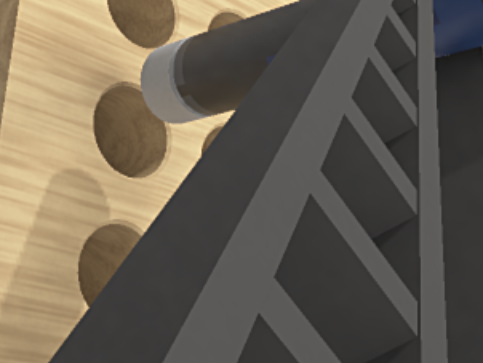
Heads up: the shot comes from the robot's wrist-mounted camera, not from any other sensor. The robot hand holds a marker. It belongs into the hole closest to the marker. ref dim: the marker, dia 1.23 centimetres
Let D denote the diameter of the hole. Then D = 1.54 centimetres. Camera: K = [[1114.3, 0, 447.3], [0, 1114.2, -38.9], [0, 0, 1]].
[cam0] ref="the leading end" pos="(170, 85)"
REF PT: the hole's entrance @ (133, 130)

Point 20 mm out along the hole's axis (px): (223, 95)
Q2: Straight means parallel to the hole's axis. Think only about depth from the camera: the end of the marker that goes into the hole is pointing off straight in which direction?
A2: Away from the camera
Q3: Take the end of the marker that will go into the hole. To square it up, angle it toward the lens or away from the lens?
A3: Toward the lens
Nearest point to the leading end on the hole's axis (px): (196, 106)
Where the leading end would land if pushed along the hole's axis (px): (107, 111)
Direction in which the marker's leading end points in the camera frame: [-0.76, 0.25, 0.60]
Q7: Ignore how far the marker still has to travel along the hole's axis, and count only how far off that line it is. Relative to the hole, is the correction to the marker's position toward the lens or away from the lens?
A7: Away from the lens
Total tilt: 10°
